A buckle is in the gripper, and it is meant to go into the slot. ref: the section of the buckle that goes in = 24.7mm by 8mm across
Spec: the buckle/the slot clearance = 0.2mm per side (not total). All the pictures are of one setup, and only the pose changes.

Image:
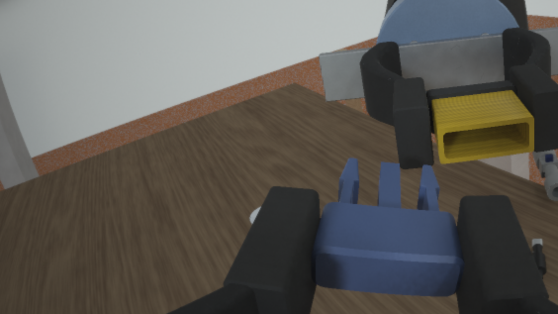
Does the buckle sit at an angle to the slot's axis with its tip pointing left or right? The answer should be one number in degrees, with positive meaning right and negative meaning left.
-1
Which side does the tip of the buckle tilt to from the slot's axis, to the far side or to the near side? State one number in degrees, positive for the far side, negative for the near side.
0
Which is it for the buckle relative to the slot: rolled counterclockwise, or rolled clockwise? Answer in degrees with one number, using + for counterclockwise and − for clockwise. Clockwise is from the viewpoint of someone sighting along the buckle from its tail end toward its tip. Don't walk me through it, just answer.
-13
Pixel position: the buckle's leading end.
(388, 174)
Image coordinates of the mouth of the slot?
(487, 140)
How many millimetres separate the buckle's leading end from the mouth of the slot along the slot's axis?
8 mm

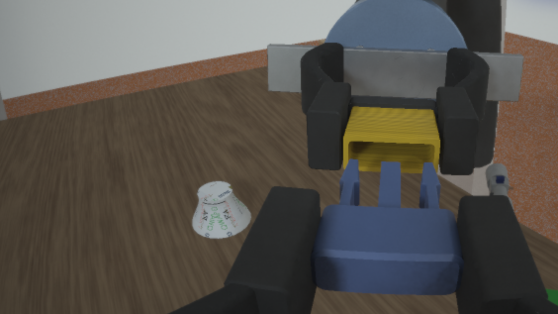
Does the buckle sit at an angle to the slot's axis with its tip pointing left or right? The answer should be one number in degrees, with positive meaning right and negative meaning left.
0
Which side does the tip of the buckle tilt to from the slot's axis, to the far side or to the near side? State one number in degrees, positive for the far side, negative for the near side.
0
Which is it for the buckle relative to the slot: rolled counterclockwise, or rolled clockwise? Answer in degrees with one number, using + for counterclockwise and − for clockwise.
0
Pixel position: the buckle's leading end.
(390, 174)
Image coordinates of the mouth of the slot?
(391, 155)
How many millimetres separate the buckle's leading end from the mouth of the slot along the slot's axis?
11 mm

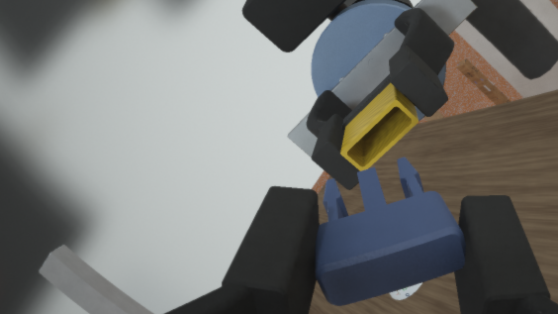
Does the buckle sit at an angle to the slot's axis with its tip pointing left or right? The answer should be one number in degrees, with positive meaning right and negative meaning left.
-7
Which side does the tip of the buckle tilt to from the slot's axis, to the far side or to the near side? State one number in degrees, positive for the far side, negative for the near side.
+4
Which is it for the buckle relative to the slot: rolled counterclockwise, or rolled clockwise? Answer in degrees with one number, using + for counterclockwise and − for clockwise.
-30
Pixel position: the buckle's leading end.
(369, 181)
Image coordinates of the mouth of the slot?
(379, 137)
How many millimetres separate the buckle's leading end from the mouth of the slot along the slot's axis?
34 mm

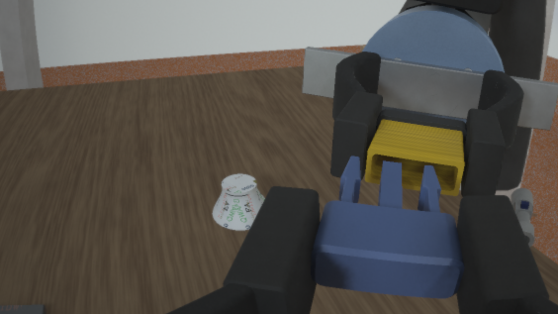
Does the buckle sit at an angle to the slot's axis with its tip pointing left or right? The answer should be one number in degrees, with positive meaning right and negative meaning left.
-7
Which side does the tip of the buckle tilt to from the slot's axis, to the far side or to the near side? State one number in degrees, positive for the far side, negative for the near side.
0
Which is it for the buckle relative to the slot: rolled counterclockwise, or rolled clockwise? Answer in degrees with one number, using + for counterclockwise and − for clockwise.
-1
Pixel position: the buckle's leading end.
(390, 174)
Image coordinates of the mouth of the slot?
(413, 173)
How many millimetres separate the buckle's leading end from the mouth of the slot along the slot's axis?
9 mm

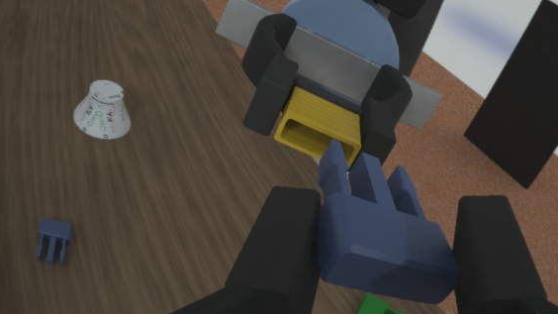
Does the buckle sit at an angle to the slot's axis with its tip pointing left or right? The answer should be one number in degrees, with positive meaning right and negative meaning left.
-7
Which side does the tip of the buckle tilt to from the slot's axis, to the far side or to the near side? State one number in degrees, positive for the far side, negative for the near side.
-3
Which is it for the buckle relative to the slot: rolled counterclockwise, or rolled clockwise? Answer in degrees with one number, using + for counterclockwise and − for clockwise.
-2
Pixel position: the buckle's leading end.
(362, 165)
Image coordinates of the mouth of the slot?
(317, 142)
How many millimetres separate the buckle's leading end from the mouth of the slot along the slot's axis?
31 mm

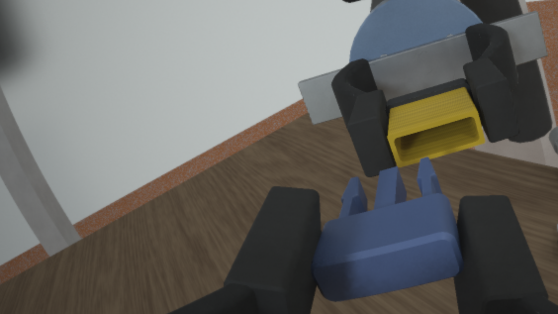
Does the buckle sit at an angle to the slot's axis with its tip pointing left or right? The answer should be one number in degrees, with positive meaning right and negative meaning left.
+1
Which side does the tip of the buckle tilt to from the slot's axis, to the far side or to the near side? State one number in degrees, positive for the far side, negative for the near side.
+3
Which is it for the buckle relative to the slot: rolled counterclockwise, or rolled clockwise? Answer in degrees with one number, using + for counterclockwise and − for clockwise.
+1
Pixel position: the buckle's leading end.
(393, 180)
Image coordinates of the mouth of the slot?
(436, 139)
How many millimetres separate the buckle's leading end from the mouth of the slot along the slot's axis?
16 mm

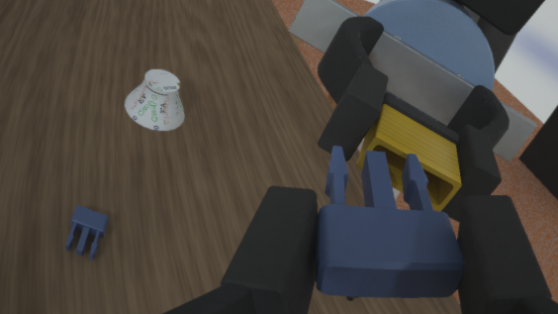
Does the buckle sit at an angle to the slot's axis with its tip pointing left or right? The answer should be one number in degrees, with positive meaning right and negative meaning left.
-12
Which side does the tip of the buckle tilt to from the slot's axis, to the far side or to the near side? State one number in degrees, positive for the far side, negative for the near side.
-6
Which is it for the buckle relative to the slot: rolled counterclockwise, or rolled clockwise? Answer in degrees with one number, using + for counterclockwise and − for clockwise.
+19
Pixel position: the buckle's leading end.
(372, 162)
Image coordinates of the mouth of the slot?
(409, 176)
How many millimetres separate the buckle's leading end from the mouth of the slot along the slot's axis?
3 mm

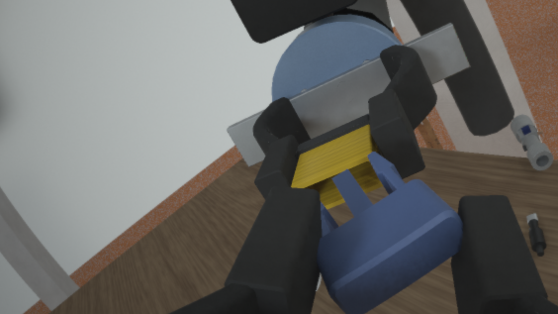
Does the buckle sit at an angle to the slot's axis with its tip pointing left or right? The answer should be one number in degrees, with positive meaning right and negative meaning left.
-16
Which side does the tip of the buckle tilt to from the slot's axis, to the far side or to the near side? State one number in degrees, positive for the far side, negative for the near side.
+6
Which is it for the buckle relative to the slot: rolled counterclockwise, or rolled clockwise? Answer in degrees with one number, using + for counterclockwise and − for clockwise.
+2
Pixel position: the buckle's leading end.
(346, 184)
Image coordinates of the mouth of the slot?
(338, 187)
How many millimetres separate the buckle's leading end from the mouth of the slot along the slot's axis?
12 mm
